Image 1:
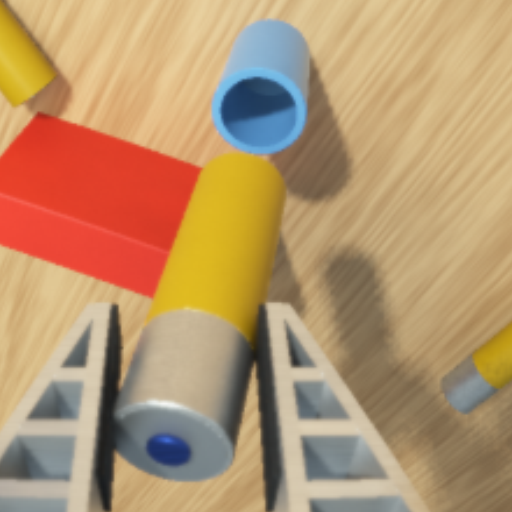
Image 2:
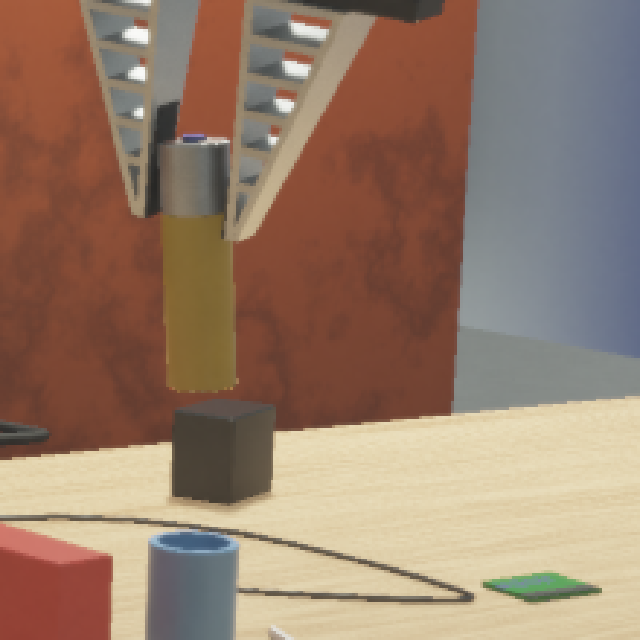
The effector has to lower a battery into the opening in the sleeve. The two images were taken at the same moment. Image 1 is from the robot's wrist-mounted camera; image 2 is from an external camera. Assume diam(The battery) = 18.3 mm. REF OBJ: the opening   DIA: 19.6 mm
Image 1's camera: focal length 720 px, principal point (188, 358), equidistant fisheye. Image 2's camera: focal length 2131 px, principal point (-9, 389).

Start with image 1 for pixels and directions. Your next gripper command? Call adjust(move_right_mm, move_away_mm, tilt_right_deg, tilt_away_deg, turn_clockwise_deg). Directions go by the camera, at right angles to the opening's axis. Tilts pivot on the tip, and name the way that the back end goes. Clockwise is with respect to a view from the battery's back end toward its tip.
adjust(0.0, 0.5, 2, -5, 0)
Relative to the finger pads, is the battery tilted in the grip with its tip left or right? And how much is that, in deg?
Right, 12°
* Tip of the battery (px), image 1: (242, 189)
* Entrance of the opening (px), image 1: (258, 112)
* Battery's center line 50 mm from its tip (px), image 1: (191, 368)
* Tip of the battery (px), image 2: (201, 385)
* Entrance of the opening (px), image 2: (193, 541)
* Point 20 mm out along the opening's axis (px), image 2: (197, 468)
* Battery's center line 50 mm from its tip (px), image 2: (195, 198)
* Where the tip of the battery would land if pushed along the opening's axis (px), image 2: (195, 541)
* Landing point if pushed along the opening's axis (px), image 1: (259, 111)
